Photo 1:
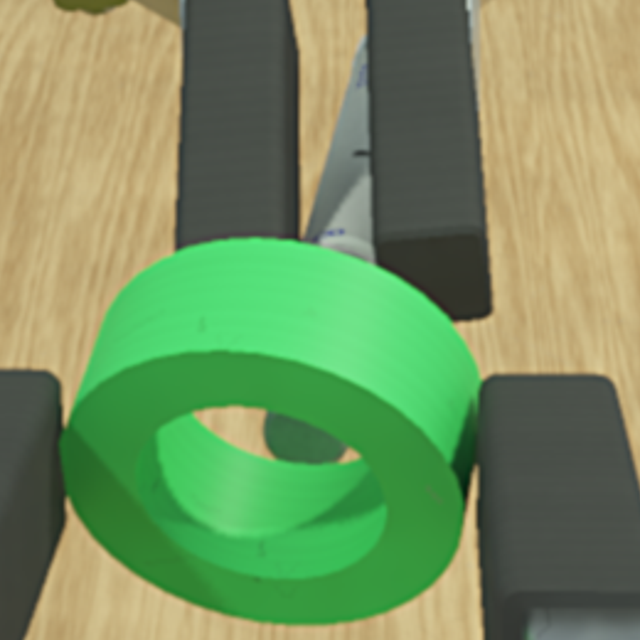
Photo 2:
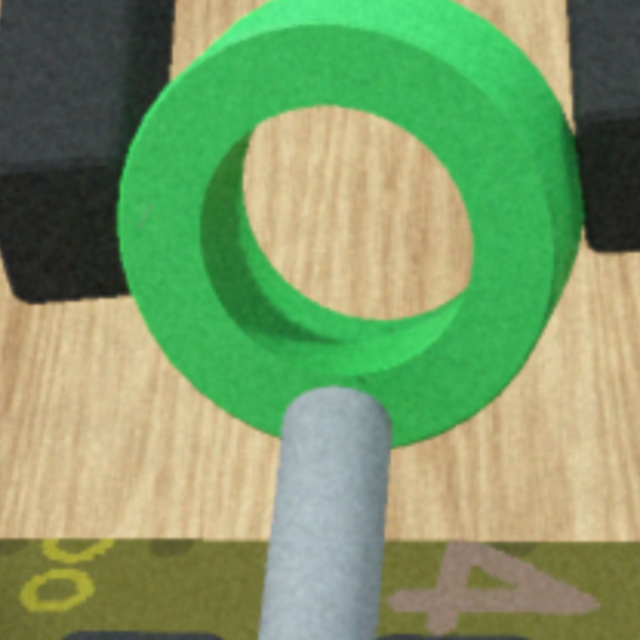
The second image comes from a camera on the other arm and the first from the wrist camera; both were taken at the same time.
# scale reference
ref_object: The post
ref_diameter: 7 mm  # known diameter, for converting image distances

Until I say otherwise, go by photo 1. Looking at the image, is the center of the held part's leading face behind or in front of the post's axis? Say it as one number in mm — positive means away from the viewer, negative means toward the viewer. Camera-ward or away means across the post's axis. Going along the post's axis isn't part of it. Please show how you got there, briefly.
Photo 1: leading end at [291, 382], post at [306, 434]
Photo 2: leading end at [335, 243], post at [338, 419]
Let g be the gap along the axis, d the offset away from photo 1's camera, and s the offset to the right in photo 1
s ≈ -2.0 mm
In photo 1 it looks -3.5 mm out along the axis: 0.4 g + 0.91 d + 0.01 s = -3.5
In photo 2 it looks 11.1 mm out along the axis: 0.7 g - 0.64 d - 0.3 s = 11.1
Solving: g = 8.2 mm, d = -7.4 mm
Answer: -7.4

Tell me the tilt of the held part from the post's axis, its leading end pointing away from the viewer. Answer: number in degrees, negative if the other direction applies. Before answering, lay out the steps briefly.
Leading end at [291, 382]
10 mm back along its center line: [263, 484]
If it were straight, that would be at [277, 436]
The difference has a component of 55.3 px away from the viewer
At about 13.16 px/mm, that's 55.3 / 13.16 = 4.2 mm
Its back end leans asin(4.2 / 10) = 25° that way, so its leading end points toward the viewer
Answer: -25

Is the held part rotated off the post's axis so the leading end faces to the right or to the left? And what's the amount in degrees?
Right, 1°

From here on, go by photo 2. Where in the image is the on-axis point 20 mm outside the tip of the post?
[358, 213]

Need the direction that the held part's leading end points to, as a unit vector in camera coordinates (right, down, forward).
[-0.17, 0.39, -0.90]

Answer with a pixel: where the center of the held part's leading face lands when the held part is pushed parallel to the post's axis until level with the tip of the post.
[326, 331]

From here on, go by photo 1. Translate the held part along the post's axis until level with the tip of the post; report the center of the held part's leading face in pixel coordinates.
[301, 342]

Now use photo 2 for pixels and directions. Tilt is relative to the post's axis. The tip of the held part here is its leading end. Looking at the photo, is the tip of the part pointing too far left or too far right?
It's pointing too far left.

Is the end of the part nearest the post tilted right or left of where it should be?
left

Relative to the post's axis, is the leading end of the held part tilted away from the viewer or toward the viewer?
Toward

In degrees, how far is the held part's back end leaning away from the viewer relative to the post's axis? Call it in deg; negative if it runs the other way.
22
